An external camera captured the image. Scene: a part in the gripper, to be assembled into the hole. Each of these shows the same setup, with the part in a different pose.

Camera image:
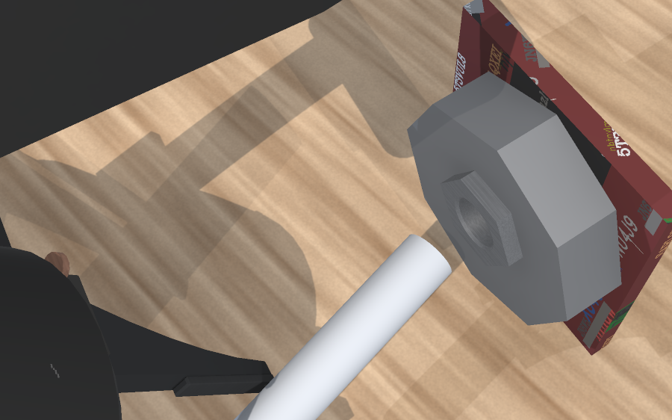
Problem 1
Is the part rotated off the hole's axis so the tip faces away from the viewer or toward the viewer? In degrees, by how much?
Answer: 0°
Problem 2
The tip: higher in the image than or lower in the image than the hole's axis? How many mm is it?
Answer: Lower, 0.5 mm
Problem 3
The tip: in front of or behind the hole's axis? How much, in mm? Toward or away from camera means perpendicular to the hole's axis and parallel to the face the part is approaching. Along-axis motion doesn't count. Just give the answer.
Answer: Behind, 1.4 mm
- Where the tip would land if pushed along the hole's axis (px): (473, 227)
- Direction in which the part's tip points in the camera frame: [0.68, -0.69, 0.24]
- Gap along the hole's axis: 11.7 mm

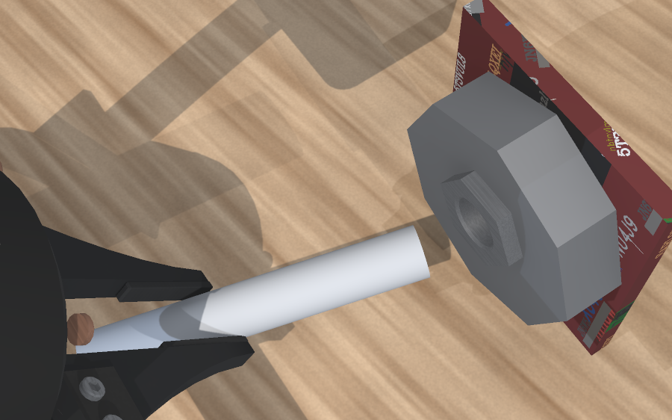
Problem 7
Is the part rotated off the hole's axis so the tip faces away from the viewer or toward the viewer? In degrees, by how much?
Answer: Toward, 13°
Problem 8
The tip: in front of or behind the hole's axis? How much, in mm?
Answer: Behind, 5.6 mm
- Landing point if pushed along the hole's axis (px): (463, 224)
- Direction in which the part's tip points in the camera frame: [0.95, -0.31, -0.01]
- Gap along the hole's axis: 11.8 mm

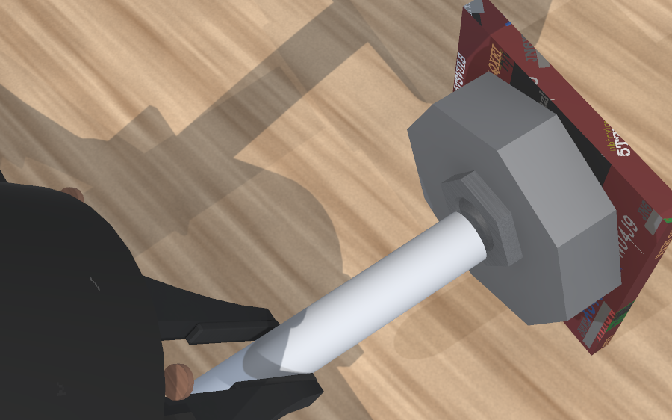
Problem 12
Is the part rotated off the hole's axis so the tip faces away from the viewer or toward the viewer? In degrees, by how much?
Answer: Toward, 2°
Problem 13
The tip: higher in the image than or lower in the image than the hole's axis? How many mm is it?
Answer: Lower, 1.6 mm
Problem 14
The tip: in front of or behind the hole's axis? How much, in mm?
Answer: In front, 0.6 mm
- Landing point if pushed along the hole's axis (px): (478, 229)
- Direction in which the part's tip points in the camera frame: [0.83, -0.52, 0.18]
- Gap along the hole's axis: 2.5 mm

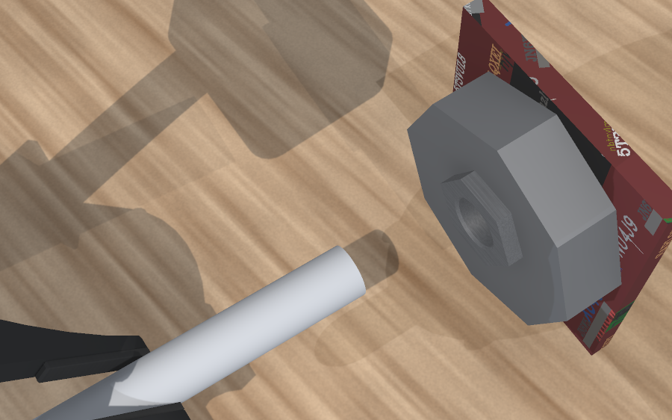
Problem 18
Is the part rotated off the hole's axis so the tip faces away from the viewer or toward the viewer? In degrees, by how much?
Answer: Away, 2°
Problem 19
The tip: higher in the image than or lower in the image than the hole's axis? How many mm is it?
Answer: Higher, 5.7 mm
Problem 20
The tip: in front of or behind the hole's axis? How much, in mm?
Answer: Behind, 4.4 mm
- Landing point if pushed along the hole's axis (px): (454, 205)
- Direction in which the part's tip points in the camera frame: [0.84, -0.47, 0.26]
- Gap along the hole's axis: 28.1 mm

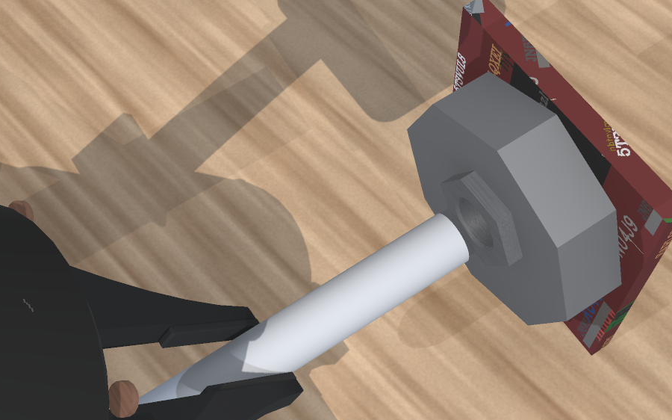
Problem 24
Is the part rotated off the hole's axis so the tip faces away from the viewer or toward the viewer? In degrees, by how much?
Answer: 0°
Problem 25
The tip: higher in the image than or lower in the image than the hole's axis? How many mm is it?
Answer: 0.0 mm
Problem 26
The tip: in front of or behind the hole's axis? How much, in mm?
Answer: 0.0 mm
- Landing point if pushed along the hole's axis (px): (473, 223)
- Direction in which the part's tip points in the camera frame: [0.83, -0.50, 0.22]
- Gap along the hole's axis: 5.9 mm
